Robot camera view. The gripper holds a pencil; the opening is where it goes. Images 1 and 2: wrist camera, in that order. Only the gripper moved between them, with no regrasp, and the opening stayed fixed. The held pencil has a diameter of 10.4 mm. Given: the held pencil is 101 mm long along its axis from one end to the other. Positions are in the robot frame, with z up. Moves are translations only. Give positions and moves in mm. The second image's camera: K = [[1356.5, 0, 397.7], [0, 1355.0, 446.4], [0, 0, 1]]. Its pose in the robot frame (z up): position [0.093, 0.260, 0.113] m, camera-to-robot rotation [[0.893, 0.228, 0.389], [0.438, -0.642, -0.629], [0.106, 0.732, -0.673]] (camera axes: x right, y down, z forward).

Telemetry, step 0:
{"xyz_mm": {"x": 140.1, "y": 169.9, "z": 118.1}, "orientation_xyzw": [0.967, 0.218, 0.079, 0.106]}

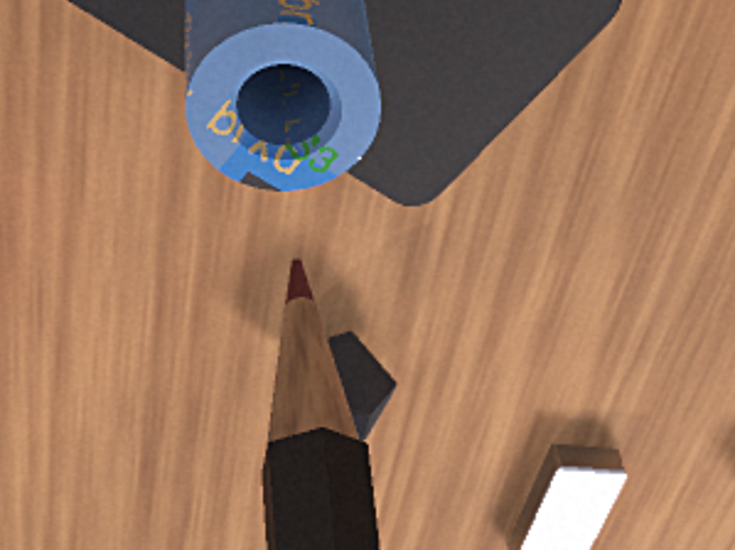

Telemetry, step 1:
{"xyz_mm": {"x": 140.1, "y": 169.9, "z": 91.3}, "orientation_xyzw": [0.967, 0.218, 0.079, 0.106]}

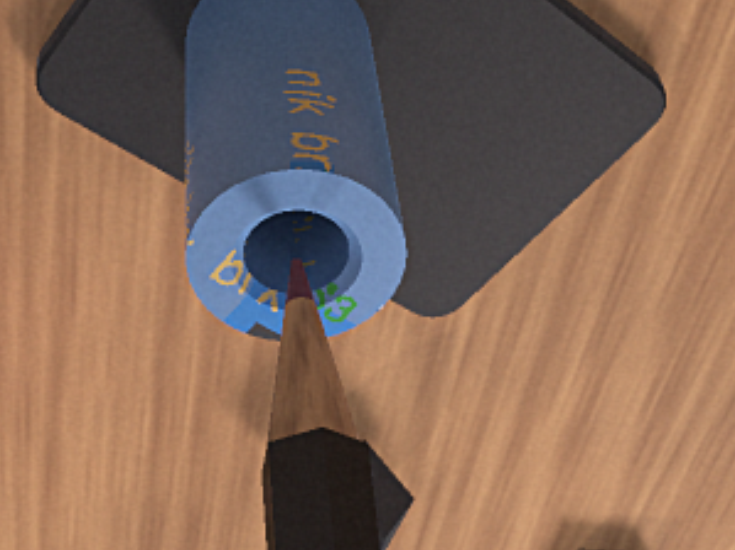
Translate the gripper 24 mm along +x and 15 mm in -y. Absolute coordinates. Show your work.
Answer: Now at {"x": 140.1, "y": 169.9, "z": 91.3}
Move by {"x": 24.0, "y": -15.0, "z": 0.0}
x: 140.1 + 24.0 = 164.1
y: 169.9 - 15.0 = 154.9
z: 91.3 + 0.0 = 91.3
Answer: {"x": 164.1, "y": 154.9, "z": 91.3}
